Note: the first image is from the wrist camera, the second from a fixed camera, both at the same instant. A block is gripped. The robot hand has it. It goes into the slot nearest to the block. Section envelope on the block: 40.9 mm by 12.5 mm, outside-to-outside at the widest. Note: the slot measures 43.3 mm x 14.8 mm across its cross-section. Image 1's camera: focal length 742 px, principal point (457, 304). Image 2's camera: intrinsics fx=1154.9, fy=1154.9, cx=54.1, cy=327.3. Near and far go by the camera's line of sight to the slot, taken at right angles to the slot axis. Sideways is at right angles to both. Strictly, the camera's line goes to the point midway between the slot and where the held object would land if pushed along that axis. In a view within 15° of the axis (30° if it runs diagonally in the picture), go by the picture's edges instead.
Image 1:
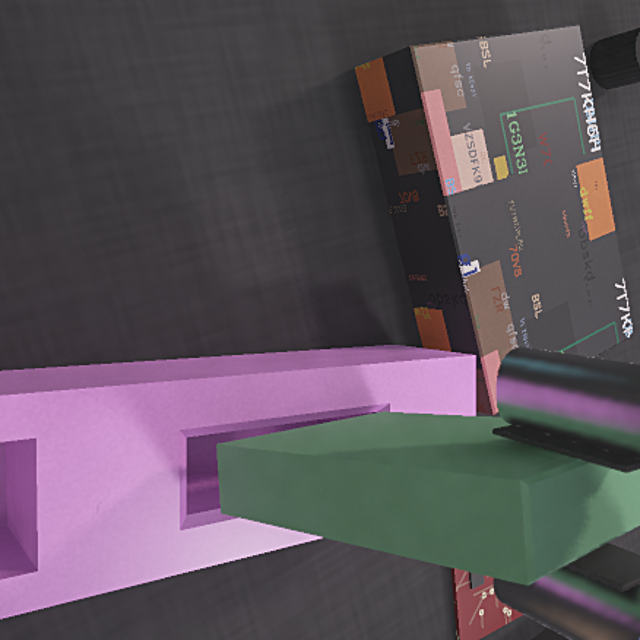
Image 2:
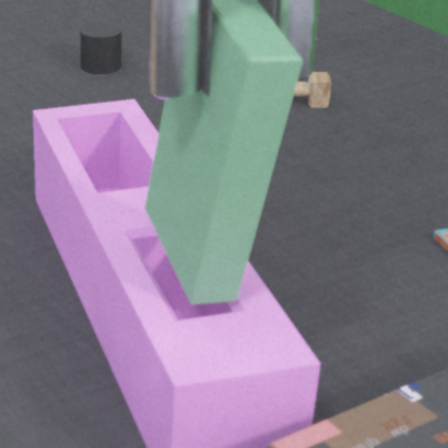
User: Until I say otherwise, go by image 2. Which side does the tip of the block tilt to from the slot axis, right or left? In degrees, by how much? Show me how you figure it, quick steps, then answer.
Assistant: Tip at (188, 254)
50 mm back along its center line: (226, 89)
If it were straight, that would be at (197, 77)
The difference has a component of 28.6 px right
At about 4.2 px/mm, that's 28.6 / 4.2 = 6.8 mm
Its back end leans asin(6.8 / 50) = 8° that way, so its tip points left
Answer: Left, 8 degrees
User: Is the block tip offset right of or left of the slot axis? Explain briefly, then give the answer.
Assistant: Tip at (188, 254), slot at (181, 268)
Gap along the axis ≈ 4.5 mm
Pushed straight in, it lands at (187, 268)
Its miss has a component of 6.2 px right
Scale that way ≈ 3.74 px/mm
Offset = 6.2 / 3.74 = 1.7 mm
Answer: Right
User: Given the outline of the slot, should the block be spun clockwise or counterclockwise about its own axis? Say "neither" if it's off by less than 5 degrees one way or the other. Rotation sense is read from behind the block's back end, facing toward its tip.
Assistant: neither
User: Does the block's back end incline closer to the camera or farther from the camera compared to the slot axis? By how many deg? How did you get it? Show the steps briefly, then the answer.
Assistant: If it were straight, the block would be seen about 59° from end-on
It's seen about 53° from end-on
Its back end leans 59 - 53 = 6° closer to the camera, so its tip points farther from the camera
Answer: Closer, 6 degrees
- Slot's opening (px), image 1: (295, 460)
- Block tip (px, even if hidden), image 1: (308, 456)
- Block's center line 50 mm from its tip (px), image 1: (504, 480)
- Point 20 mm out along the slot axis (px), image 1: (346, 481)
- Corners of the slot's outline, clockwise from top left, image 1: (189, 439), (382, 412), (382, 478), (190, 517)
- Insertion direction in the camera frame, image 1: [-0.64, -0.03, 0.77]
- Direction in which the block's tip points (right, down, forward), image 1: [-0.74, 0.06, 0.66]
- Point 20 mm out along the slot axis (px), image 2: (184, 202)
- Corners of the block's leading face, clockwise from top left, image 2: (146, 211), (184, 209), (233, 301), (192, 304)
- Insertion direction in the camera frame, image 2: [0.02, 0.82, 0.57]
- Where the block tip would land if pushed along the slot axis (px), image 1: (298, 452)
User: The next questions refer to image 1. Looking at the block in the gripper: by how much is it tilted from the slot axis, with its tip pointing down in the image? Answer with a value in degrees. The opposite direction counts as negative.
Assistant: 9
